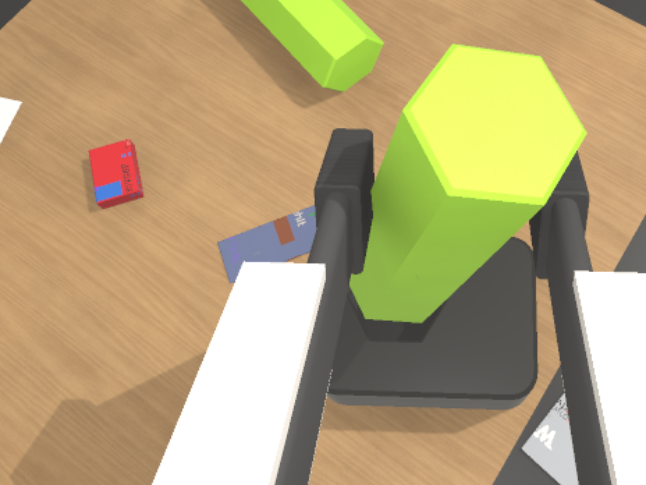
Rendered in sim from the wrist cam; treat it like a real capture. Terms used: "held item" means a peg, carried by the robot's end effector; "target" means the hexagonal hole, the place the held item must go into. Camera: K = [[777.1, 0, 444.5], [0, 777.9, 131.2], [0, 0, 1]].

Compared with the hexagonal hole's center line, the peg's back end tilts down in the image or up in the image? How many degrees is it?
down, 1 degree

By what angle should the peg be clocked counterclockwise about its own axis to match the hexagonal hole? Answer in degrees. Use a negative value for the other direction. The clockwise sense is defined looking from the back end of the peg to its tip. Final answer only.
0

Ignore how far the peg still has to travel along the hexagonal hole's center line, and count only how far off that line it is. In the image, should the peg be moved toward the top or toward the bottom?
Top

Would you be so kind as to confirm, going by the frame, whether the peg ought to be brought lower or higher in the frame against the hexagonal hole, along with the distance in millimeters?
Higher, 2.9 mm

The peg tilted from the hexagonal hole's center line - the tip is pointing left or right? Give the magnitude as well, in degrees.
left, 12 degrees
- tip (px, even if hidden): (396, 273)
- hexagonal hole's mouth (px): (397, 297)
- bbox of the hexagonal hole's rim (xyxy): [351, 255, 443, 340]
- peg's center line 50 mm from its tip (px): (421, 234)
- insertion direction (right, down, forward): [0.00, 0.43, 0.90]
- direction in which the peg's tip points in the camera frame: [-0.22, 0.40, 0.89]
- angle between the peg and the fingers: 53 degrees

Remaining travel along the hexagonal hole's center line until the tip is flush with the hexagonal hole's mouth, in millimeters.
Can't tell exactly from nearly end-on: probably 22 to 57 mm. A side view would settle it.
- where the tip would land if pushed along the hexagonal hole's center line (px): (402, 303)
